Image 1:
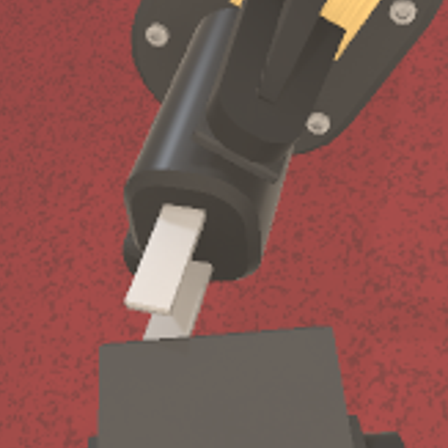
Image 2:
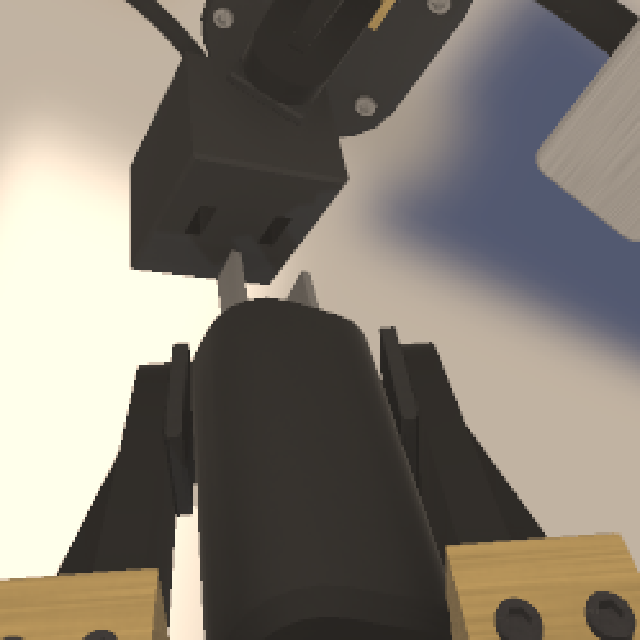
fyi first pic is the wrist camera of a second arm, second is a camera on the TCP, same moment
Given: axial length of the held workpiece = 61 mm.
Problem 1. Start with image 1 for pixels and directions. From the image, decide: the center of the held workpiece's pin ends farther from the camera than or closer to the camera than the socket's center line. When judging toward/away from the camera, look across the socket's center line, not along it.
Closer

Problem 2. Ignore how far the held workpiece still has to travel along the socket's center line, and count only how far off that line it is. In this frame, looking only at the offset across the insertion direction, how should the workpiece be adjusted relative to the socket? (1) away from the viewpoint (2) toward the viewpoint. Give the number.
1

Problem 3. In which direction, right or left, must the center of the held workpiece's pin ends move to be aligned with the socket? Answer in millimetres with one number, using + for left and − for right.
-9.7

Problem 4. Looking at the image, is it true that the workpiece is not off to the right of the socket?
Yes

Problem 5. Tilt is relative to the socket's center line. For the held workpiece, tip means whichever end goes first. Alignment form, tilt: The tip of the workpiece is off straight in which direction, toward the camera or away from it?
The tip is off straight by 7.1° toward the camera.

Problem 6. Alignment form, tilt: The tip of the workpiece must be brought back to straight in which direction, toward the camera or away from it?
The tip must be brought back 7.1° away from the camera.

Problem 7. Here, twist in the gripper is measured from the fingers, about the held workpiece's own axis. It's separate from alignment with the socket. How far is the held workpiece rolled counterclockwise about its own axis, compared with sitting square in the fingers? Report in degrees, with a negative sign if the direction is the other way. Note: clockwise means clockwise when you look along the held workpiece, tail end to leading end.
-28.0

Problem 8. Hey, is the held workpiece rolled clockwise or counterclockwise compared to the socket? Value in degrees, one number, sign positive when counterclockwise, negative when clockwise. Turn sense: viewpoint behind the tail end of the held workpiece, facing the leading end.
-3.2

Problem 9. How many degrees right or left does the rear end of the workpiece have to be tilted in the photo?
19.3° left.

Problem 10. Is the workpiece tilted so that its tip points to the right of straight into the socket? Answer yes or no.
no

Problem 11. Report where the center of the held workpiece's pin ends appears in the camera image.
(152, 337)

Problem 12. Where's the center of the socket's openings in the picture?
(224, 369)

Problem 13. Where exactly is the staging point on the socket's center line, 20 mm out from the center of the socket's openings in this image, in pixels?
(213, 248)

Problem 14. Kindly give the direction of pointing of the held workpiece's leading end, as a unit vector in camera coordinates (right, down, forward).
[-0.27, 0.66, -0.70]

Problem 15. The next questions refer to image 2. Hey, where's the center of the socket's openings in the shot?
(238, 226)

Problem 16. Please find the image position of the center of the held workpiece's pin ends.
(263, 274)

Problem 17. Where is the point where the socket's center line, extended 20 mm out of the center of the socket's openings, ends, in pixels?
(252, 346)

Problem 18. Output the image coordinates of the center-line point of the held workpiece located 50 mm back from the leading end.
(319, 569)

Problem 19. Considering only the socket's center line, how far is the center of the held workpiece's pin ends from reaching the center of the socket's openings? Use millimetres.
2.0 mm

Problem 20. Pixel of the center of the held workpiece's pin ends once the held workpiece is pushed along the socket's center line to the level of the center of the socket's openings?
(262, 264)

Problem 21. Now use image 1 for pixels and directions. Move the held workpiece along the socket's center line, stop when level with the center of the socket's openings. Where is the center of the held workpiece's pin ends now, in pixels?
(153, 351)

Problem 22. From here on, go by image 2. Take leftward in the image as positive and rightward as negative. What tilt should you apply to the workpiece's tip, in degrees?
-1.8°

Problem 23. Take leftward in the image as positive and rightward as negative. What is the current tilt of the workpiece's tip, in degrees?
1.8°
